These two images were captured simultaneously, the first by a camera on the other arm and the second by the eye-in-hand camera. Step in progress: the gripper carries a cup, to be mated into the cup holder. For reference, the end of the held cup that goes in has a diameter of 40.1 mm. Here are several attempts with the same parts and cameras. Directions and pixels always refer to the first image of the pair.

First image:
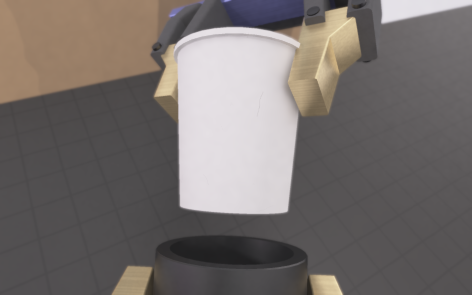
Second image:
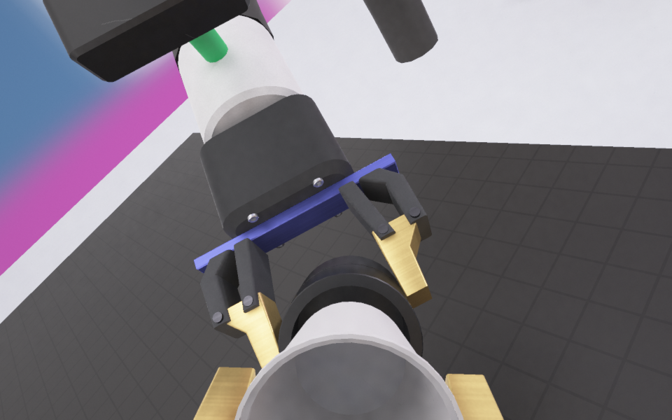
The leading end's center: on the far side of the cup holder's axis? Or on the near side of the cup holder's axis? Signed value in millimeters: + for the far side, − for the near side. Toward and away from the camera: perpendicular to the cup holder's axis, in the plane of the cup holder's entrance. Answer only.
0.0
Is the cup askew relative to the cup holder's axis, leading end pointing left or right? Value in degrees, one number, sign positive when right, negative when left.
0
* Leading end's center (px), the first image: (233, 207)
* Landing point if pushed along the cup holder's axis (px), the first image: (231, 248)
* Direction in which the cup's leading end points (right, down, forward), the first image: [-0.05, 0.99, -0.10]

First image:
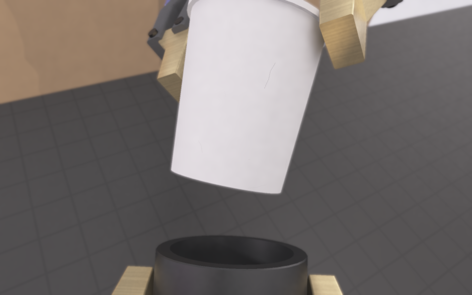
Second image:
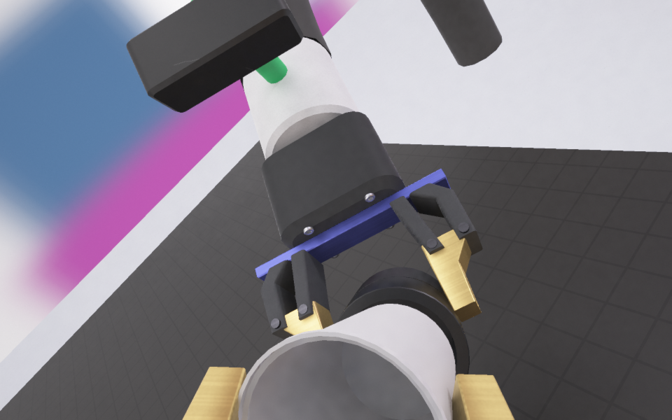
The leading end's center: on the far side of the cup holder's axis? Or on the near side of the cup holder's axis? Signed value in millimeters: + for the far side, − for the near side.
-5.5
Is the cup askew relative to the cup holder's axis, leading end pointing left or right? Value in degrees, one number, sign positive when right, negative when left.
-9
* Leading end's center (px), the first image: (226, 180)
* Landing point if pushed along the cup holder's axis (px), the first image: (222, 251)
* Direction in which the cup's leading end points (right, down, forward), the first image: [-0.20, 0.98, -0.01]

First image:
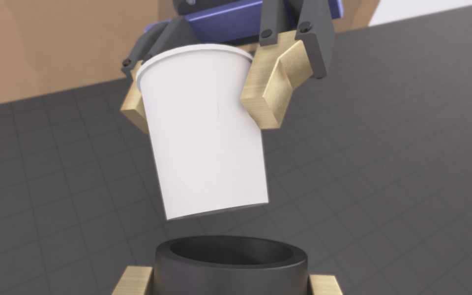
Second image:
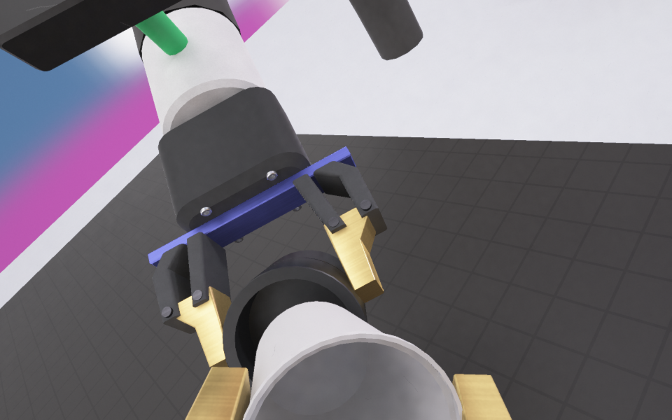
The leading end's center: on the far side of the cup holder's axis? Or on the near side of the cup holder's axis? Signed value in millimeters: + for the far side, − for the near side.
6.5
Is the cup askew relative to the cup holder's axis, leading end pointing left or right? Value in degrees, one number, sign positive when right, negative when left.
12
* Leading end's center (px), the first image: (218, 211)
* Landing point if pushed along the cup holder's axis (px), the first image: (216, 244)
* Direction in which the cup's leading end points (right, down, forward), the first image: [0.17, 0.96, -0.22]

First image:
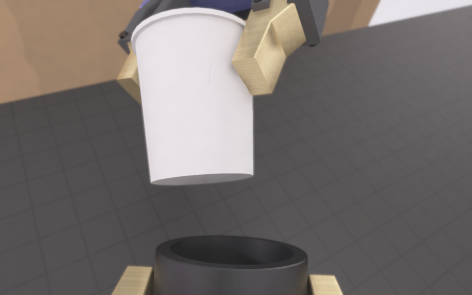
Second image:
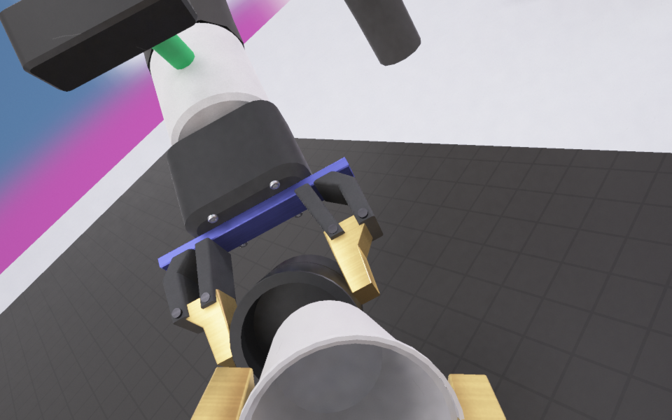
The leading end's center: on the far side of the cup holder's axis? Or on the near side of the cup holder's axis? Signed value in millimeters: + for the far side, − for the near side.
6.1
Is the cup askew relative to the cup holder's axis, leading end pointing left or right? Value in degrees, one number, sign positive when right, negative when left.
7
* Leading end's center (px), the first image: (203, 179)
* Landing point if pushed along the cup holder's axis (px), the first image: (199, 243)
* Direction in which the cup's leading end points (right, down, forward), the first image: [0.08, 0.98, -0.18]

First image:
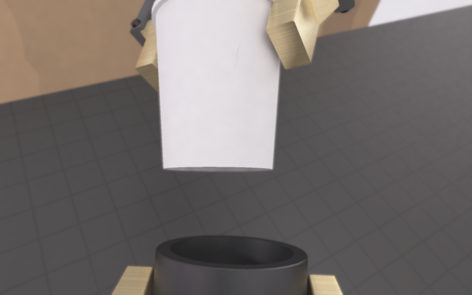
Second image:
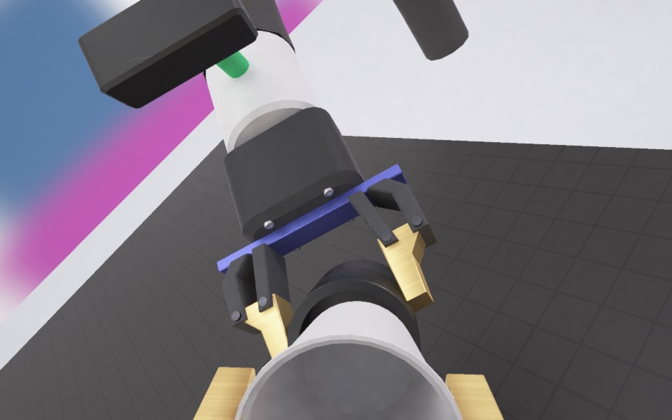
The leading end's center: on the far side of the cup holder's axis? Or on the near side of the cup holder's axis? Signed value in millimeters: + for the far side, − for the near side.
-2.5
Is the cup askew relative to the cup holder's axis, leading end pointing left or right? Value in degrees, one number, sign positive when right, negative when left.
2
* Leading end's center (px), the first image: (218, 169)
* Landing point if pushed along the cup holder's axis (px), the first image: (214, 249)
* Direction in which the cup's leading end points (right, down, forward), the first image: [0.00, 0.99, -0.11]
